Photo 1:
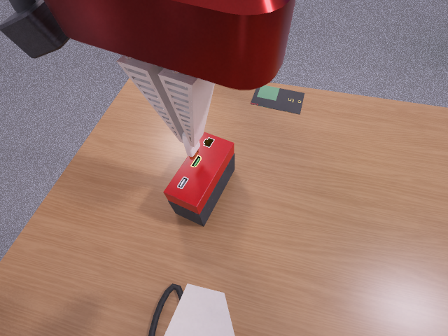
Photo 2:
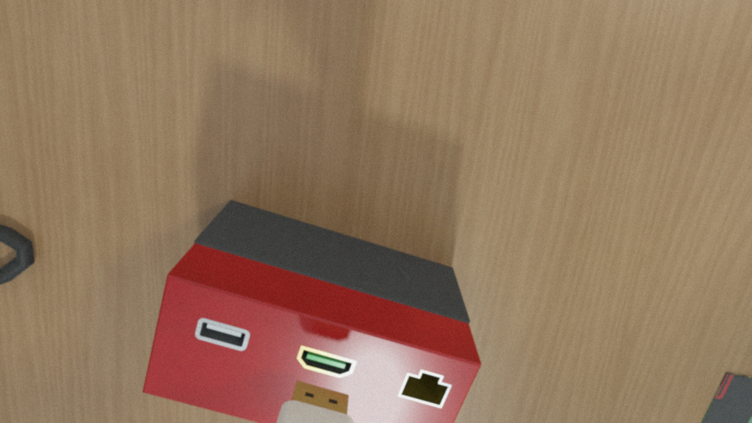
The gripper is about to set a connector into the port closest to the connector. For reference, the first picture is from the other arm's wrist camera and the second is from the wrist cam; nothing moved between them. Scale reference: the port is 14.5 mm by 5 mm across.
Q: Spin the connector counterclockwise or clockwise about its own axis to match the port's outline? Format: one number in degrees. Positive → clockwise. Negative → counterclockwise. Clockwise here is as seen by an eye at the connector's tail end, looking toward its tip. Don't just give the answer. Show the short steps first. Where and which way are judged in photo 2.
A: Across its tip, its midline runs from [294, 386] to [346, 400]
Matched to the port, that would run from [294, 386] to [346, 400]
So it's rolled about 0°
Answer: 0
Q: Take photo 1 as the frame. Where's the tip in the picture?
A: [195, 155]
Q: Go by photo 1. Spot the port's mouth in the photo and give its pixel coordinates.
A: [196, 161]
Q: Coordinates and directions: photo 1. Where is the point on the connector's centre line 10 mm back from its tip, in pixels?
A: [193, 149]
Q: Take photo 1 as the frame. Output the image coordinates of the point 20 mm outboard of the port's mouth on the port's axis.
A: [194, 151]
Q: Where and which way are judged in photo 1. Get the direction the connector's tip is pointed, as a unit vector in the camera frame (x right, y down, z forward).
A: [0.01, 0.51, 0.86]
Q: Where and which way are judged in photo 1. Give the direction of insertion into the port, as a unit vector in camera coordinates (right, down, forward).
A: [0.01, 0.51, 0.86]
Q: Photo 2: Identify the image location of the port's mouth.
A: [325, 363]
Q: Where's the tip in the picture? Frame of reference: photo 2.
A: [320, 393]
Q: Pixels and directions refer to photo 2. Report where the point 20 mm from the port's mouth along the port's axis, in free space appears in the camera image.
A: [317, 413]
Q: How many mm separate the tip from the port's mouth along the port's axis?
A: 12.9 mm
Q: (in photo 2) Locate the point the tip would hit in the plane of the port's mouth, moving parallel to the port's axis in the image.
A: [325, 363]
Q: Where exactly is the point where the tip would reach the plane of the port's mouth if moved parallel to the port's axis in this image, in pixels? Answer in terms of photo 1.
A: [196, 161]
